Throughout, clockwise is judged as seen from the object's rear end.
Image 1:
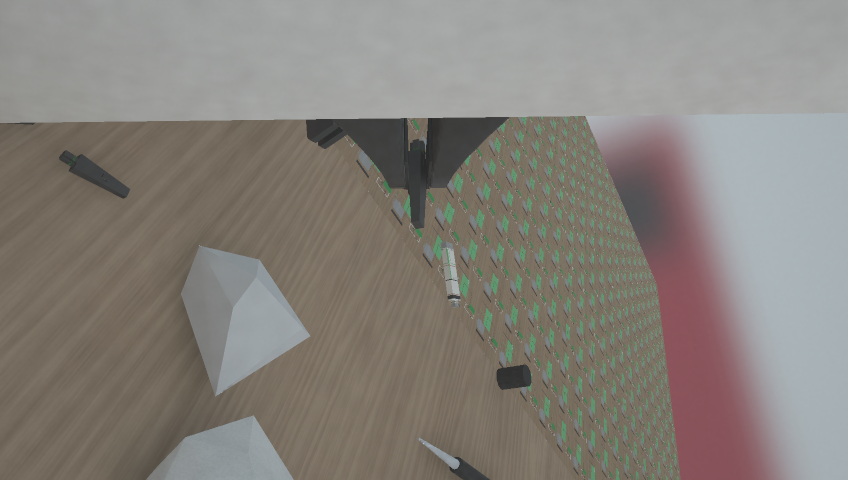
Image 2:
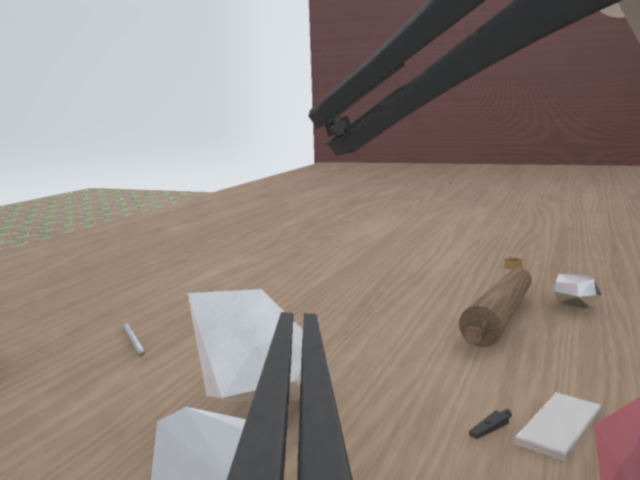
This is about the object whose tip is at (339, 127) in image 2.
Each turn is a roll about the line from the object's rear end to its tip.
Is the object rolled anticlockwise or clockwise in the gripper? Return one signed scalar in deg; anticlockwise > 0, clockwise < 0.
+17

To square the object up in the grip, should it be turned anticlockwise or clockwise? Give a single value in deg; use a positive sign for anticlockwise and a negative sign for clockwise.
-17
